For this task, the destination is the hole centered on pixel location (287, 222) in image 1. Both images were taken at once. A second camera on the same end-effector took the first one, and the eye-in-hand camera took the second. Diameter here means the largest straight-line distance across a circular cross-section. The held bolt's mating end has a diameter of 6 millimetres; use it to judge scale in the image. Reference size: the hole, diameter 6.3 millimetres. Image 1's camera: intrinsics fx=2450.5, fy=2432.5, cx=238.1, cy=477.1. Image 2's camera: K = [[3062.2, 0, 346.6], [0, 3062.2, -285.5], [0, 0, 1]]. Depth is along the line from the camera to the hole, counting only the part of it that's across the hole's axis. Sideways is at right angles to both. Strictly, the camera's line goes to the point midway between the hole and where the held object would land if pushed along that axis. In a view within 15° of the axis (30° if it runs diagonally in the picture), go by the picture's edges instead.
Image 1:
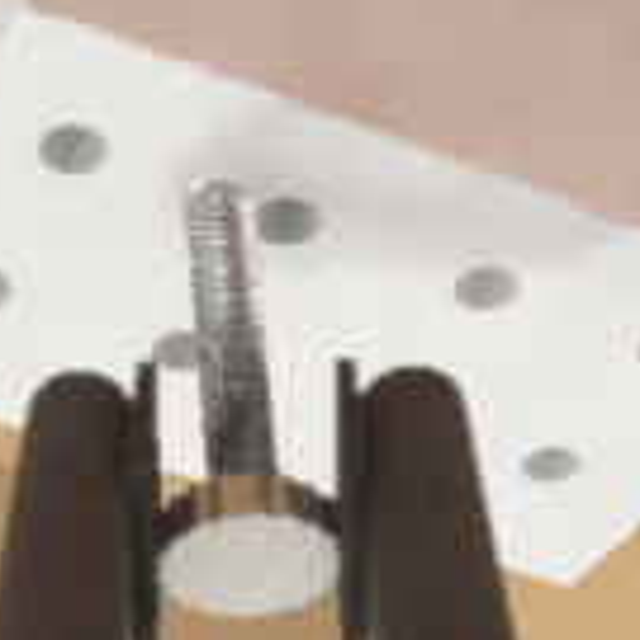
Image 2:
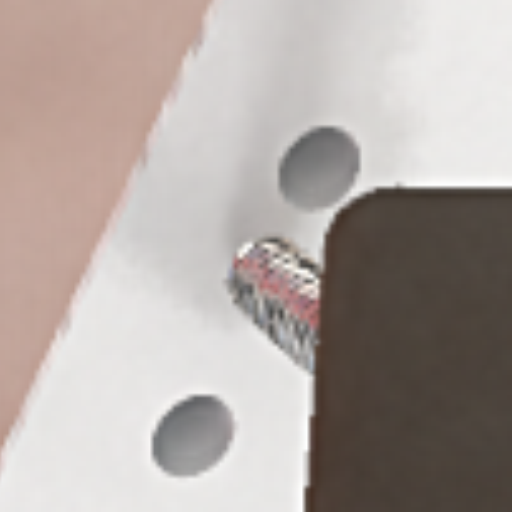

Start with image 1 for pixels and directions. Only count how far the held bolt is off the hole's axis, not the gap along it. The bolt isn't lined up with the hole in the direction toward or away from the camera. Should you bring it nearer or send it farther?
Farther

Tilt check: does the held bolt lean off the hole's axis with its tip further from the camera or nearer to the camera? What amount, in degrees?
0 degrees

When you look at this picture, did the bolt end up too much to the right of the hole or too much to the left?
left

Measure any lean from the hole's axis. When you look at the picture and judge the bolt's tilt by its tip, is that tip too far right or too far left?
The tip is too far left.
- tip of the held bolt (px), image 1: [218, 199]
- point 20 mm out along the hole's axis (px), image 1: [292, 402]
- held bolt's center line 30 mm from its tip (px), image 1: [242, 480]
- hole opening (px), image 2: [319, 169]
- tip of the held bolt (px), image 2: [264, 273]
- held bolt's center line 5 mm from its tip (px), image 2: [296, 302]
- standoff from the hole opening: 1.6 mm
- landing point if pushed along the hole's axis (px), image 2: [254, 263]
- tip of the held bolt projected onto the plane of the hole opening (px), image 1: [218, 185]

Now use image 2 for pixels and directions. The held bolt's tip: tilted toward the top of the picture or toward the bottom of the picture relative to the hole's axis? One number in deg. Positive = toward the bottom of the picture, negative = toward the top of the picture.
2
